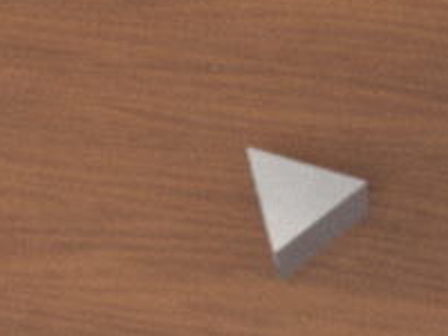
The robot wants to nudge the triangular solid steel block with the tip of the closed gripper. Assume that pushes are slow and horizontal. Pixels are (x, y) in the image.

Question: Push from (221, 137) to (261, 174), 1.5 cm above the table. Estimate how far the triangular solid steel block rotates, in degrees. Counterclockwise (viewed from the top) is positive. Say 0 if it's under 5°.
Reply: 0
